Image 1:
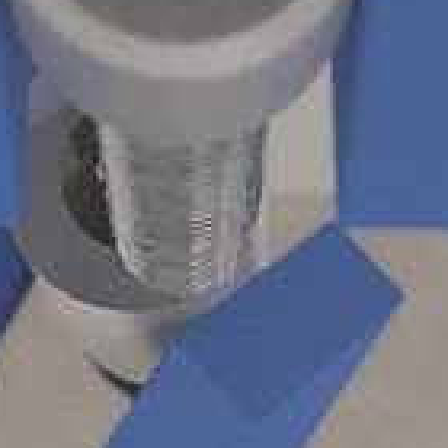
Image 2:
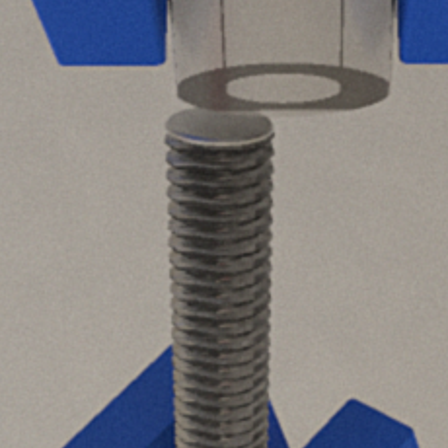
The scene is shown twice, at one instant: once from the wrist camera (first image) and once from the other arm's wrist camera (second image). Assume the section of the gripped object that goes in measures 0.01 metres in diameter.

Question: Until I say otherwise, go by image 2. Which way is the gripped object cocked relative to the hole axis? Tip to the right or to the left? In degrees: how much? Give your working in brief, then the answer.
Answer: Tip at (219, 121)
30 mm back along its center line: (221, 411)
If it were straight, that would be at (232, 417)
The difference has a component of 11.3 px to the left
At about 9.73 px/mm, that's 11.3 / 9.73 = 1.2 mm
Its rear end leans asin(1.2 / 30) = 2° that way, so its tip points to the right
=> 2° right

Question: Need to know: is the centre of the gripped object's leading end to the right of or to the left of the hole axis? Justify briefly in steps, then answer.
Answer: Tip at (219, 121), hole at (283, 87)
Gap along the axis ≈ 2.8 mm
Pushed straight in, it lands at (218, 89)
Its miss has a component of 65.2 px to the left
Scale that way ≈ 11.51 px/mm
Offset = 65.2 / 11.51 = 5.7 mm
=> left

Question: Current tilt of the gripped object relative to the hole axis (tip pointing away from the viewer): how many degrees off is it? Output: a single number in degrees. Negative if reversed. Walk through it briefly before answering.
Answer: Tip at (219, 121)
30 mm back along its center line: (221, 411)
If it were straight, that would be at (232, 417)
The difference has a component of 6.3 px away from the viewer
At about 4.79 px/mm, that's 6.3 / 4.79 = 1.3 mm
Its rear end leans asin(1.3 / 30) = 2° that way, so its tip points toward the viewer
=> -2

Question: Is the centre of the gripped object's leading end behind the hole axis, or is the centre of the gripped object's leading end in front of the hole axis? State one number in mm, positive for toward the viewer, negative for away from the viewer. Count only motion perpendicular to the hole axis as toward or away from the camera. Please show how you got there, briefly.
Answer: Image 2: tip at (219, 121), hole at (283, 87)
Image 1: tip at (181, 226), hole at (130, 175)
Let g be the gap along the axis, d the offset away from image 2's camera, and s the offset to the right in image 2
s ≈ -5.7 mm
In image 2 it looks 2.8 mm out along the axis: 0.97 g - 0.23 d - 0.01 s = 2.8
In image 1 it looks 2.3 mm across the axis (right is positive): 0.9 d - 0.44 s = 2.3
Solving: g = 2.8 mm, d = -0.2 mm
=> +0.2
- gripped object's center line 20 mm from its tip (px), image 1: (181, 143)
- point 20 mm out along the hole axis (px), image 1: (101, 85)
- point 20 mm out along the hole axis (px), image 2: (286, 300)
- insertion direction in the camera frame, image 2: [0.00, -0.85, -0.53]
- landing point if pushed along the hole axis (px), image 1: (184, 236)

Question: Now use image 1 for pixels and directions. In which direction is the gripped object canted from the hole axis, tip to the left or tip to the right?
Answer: left
